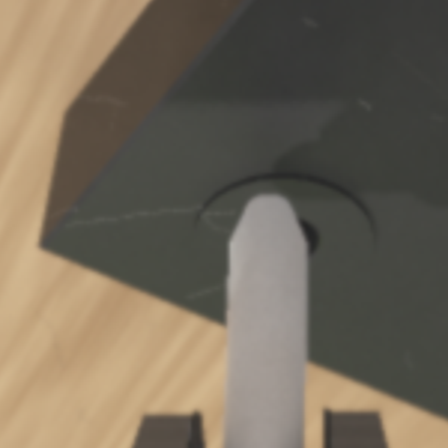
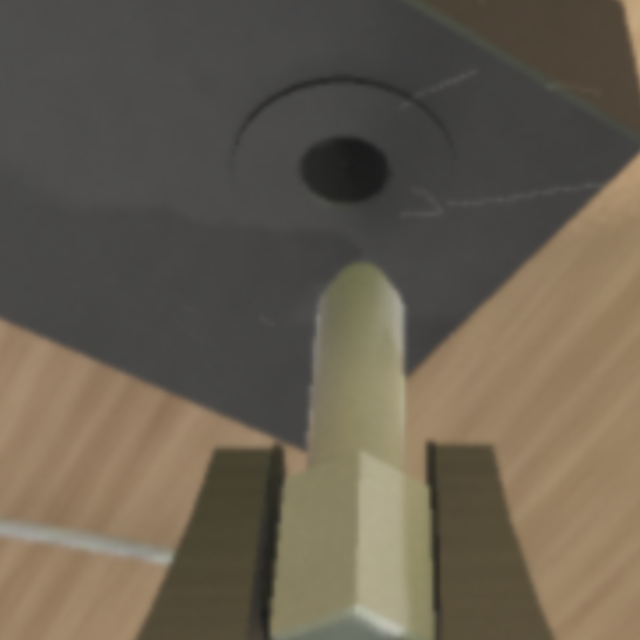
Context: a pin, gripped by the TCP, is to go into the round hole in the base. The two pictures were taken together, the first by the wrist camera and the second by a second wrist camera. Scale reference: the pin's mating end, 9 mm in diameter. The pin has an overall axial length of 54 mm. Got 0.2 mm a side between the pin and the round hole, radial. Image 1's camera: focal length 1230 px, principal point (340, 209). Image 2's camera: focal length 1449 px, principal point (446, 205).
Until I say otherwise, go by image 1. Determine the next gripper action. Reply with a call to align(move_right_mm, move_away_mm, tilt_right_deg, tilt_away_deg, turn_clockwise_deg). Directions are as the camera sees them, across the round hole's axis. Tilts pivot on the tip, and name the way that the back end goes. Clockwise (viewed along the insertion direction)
align(1.9, 11.5, 0, -11, 0)

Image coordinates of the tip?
(269, 206)

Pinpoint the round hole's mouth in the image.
(283, 242)

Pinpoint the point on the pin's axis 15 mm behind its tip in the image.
(266, 316)

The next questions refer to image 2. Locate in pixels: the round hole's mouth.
(344, 173)

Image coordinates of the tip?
(361, 282)

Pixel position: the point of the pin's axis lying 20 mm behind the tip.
(357, 397)

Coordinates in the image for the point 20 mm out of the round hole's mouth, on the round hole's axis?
(339, 308)

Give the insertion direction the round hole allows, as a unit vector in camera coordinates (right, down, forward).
[-0.03, -0.66, 0.75]

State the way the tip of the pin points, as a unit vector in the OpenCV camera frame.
[-0.03, -0.50, 0.86]

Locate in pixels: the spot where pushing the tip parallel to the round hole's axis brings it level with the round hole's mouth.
(361, 253)

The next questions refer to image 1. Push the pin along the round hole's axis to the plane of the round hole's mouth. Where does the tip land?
(269, 180)

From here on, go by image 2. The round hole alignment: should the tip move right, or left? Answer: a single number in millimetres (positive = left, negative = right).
2.1

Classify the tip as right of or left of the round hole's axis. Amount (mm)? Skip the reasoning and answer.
right, 2.1 mm
